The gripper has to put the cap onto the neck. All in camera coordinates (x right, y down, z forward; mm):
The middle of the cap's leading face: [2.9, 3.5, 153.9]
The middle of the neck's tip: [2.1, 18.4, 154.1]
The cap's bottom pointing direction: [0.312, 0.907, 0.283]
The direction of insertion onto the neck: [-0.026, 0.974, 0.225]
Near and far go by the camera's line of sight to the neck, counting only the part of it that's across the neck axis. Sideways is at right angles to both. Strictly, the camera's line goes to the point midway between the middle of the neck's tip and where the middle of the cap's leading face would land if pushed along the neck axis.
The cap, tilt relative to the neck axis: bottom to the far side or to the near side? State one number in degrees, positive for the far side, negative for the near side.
5
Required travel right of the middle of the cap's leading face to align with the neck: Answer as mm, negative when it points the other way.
-0.4
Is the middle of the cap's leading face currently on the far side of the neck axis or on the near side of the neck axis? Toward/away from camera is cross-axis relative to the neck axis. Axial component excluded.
far side
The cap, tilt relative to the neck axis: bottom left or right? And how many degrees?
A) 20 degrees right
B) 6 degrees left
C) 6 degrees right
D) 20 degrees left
A
